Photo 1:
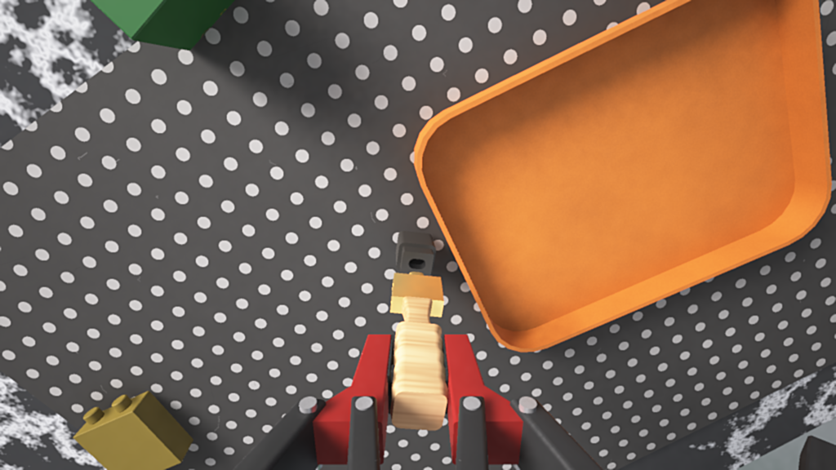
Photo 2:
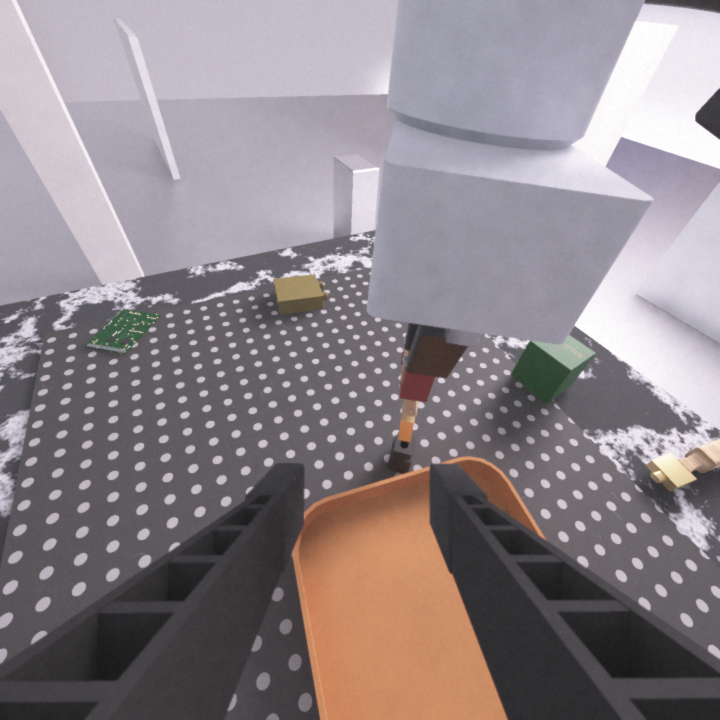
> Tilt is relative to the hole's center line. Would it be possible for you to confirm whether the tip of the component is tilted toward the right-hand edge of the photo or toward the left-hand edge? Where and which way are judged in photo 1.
It is tilted toward the right-hand edge.
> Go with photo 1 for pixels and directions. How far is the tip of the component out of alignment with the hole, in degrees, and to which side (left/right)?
3.9 degrees, right
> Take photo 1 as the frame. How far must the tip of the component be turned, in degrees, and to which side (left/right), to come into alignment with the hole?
3.9 degrees, left
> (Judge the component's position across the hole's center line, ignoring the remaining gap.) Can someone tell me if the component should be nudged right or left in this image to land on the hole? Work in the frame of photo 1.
It should be nudged right.
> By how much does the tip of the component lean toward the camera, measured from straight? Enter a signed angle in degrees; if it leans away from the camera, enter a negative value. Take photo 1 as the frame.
2.4°
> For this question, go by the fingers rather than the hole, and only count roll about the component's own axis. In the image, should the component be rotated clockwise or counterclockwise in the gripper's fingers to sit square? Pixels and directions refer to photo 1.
counterclockwise
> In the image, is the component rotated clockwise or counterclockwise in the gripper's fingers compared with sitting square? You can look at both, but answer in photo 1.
clockwise
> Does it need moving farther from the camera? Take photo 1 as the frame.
No.
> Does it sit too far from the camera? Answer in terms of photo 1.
Yes.
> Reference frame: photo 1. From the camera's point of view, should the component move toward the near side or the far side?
Toward the near side.
